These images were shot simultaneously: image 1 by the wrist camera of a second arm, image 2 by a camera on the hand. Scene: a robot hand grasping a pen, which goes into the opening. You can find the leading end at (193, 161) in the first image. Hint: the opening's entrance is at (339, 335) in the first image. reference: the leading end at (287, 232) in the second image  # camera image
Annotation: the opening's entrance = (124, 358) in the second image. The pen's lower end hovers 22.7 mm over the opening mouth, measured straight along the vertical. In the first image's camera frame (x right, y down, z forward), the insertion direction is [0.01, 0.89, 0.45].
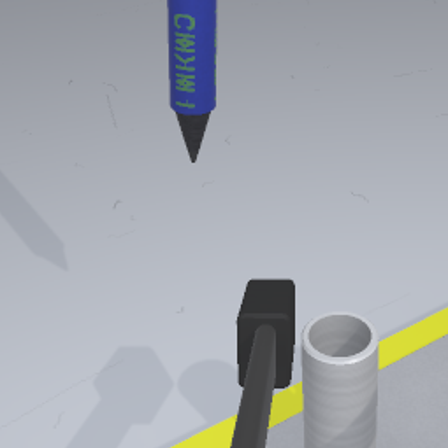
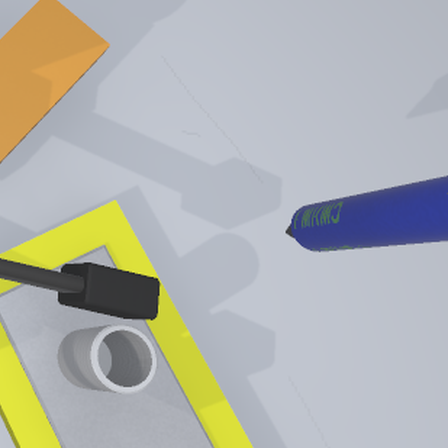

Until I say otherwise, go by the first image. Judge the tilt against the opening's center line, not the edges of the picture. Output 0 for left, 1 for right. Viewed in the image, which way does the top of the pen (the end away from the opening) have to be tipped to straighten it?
0
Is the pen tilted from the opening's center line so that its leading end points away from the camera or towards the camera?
away
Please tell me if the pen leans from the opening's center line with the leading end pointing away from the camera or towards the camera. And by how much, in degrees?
3 deg away
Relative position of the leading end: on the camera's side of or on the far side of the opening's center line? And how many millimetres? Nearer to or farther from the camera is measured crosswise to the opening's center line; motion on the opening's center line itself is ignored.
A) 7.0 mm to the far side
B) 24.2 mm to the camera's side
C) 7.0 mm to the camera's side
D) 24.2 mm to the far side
D
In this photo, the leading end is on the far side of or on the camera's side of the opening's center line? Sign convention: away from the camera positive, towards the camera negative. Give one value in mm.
24.2
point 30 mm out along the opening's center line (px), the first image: (339, 185)
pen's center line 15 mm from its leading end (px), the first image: (192, 88)
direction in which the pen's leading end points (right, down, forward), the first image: [-0.08, 0.87, 0.49]
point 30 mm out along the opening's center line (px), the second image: (173, 357)
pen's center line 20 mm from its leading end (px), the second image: (336, 224)
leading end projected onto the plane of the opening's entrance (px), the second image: (239, 246)
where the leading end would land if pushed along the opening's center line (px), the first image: (203, 262)
